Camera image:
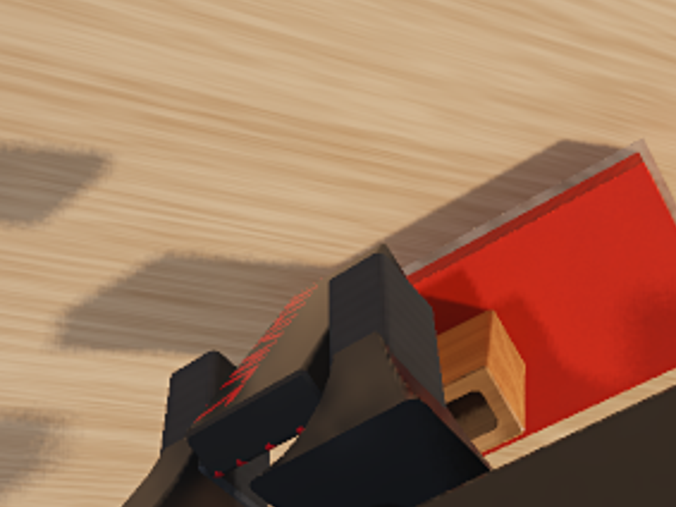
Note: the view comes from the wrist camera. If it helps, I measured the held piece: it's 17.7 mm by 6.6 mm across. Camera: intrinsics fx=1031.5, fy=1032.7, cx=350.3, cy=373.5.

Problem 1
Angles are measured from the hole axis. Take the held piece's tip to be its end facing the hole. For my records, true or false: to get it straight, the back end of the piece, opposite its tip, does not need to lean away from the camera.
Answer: True
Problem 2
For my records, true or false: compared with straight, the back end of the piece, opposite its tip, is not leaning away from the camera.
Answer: False
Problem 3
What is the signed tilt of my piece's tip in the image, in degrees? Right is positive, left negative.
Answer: 2°
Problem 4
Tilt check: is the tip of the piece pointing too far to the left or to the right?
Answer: right
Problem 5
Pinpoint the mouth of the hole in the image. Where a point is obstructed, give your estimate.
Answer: [440, 430]
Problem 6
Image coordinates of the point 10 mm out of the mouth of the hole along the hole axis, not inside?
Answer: [435, 456]
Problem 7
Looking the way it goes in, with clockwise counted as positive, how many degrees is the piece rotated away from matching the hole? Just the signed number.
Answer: -2
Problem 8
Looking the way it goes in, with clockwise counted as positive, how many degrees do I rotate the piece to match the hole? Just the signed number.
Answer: +2
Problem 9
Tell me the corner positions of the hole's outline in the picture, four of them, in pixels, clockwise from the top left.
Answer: [381, 434], [478, 387], [501, 426], [404, 472]
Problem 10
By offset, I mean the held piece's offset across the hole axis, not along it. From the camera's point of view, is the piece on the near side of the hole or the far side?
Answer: The near side.
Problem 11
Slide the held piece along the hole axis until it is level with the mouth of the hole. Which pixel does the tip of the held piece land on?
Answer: [358, 271]
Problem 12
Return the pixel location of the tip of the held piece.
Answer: [349, 286]
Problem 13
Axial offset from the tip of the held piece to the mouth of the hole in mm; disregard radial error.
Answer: 9 mm
